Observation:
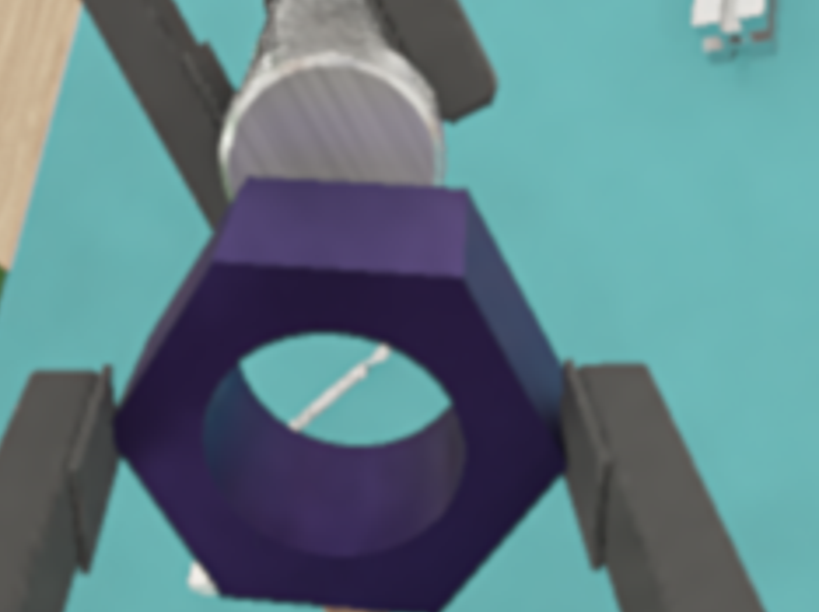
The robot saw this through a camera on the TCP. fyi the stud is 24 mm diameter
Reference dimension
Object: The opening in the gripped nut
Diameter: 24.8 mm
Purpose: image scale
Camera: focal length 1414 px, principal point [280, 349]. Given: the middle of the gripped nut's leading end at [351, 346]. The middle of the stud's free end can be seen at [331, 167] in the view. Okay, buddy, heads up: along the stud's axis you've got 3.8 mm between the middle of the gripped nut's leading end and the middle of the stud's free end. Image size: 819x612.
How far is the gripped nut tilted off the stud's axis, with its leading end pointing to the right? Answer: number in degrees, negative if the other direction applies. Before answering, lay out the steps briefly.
Leading end at [351, 346]
20 mm back along its center line: [332, 448]
If it were straight, that would be at [344, 441]
The difference has a component of 11.6 px to the left
At about 10.55 px/mm, that's 11.6 / 10.55 = 1.1 mm
Its back end leans asin(1.1 / 20) = 3° that way, so its leading end points to the right
=> 3
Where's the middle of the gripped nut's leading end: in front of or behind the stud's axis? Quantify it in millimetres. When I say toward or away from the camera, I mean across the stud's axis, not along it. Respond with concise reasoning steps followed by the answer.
Leading end at [351, 346], stud at [331, 167]
Gap along the axis ≈ 3.8 mm
Pushed straight on, it lands at [352, 331]
Its miss has a component of 160.9 px away from the viewer
Scale that way ≈ 8.65 px/mm
Offset = 160.9 / 8.65 = 18.6 mm
=> Behind, 18.6 mm
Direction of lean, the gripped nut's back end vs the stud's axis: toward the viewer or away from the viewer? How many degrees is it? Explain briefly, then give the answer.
If it were straight, the gripped nut would be seen about 27° from end-on
It's seen about 29° from end-on
Its back end leans 29 - 27 = 2° away from the viewer, so its leading end points toward the viewer
=> Away, 2°
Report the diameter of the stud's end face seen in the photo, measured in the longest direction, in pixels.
209 px
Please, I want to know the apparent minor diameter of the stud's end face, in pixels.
197 px
